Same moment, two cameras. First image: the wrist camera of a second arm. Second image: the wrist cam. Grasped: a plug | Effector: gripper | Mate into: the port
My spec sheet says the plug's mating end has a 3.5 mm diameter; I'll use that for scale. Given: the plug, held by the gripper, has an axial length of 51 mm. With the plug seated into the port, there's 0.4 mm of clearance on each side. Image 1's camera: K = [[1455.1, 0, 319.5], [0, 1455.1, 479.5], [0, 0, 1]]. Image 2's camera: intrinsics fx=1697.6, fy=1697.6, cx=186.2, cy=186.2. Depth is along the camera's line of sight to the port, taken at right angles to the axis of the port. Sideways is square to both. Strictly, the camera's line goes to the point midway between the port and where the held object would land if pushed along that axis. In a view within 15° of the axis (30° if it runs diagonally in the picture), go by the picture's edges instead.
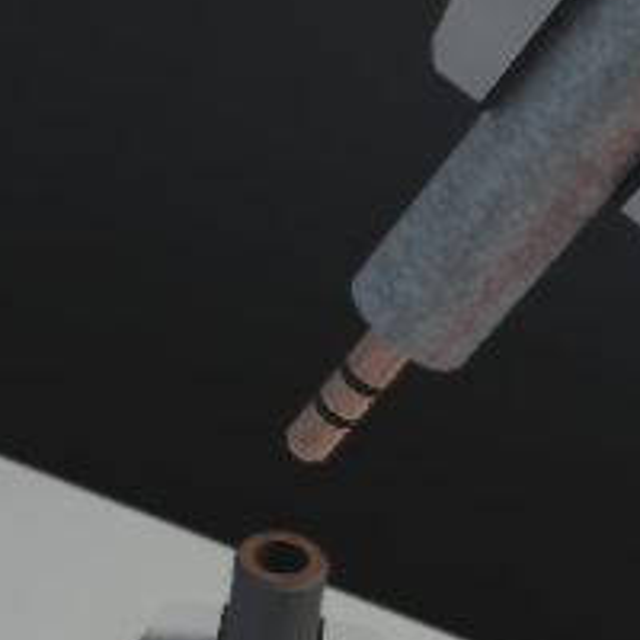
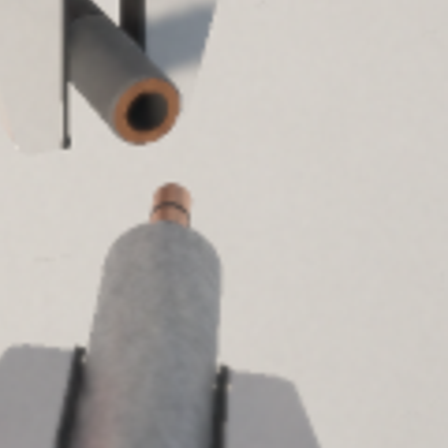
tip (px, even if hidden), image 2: (172, 198)
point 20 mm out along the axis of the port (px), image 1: (314, 323)
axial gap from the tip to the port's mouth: 6.4 mm
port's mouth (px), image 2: (147, 111)
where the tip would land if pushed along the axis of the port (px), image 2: (145, 166)
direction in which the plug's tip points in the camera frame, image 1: [-0.55, 0.64, 0.54]
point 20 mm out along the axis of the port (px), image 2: (240, 213)
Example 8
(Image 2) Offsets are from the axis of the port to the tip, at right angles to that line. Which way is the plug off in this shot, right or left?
It's off to the left.
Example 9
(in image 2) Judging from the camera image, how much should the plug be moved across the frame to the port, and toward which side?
3.5 mm toward the right
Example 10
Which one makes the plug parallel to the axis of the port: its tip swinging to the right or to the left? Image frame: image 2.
left
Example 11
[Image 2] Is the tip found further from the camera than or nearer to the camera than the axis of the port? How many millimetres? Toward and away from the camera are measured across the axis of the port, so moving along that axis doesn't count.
further, 4.4 mm
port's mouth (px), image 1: (281, 558)
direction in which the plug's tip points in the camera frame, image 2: [0.05, -0.44, 0.90]
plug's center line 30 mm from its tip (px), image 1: (551, 147)
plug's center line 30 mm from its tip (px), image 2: (149, 379)
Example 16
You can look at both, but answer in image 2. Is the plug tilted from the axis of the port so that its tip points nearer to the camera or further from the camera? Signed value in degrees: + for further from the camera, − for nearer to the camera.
18.9
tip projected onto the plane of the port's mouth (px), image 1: (292, 516)
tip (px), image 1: (302, 448)
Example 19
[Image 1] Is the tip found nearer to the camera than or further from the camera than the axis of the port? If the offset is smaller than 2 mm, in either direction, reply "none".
further
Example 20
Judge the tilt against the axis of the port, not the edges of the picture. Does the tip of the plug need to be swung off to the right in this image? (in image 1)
Yes.
